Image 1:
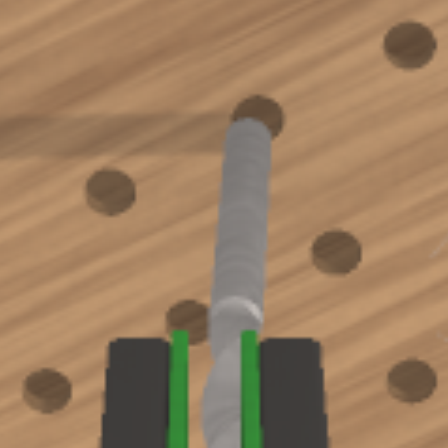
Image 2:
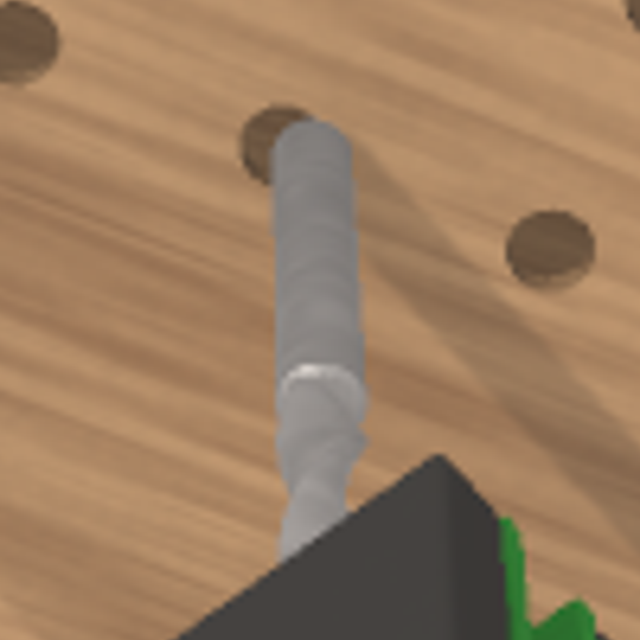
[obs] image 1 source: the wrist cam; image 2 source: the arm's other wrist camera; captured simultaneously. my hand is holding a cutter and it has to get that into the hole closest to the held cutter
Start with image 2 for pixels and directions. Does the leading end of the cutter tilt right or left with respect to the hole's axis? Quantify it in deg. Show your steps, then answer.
Leading end at (312, 152)
20 mm back along its center line: (320, 380)
If it were straight, that would be at (304, 359)
The difference has a component of 16.9 px right
At about 28.98 px/mm, that's 16.9 / 28.98 = 0.6 mm
Its tail end leans asin(0.6 / 20) = 2° that way, so its leading end points left
So: 2° left

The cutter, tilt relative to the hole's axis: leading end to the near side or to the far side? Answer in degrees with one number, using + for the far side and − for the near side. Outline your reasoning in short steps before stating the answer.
Leading end at (312, 152)
20 mm back along its center line: (320, 380)
If it were straight, that would be at (304, 359)
The difference has a component of 20.7 px to the far side
At about 26.28 px/mm, that's 20.7 / 26.28 = 0.8 mm
Its tail end leans asin(0.8 / 20) = 2° that way, so its leading end points to the near side
So: -2
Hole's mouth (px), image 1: (258, 119)
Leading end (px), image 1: (248, 137)
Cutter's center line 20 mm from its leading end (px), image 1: (237, 303)
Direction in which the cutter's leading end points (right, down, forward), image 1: [0.05, -0.27, 0.96]
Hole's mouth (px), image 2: (283, 147)
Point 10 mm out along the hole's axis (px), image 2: (278, 242)
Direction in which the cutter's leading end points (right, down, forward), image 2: [0.08, -0.39, 0.92]
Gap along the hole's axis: 0.7 mm
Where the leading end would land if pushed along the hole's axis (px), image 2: (312, 145)
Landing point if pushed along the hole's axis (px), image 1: (248, 132)

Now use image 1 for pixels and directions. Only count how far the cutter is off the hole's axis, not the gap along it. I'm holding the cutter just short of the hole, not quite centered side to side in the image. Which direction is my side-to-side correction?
Rightward.
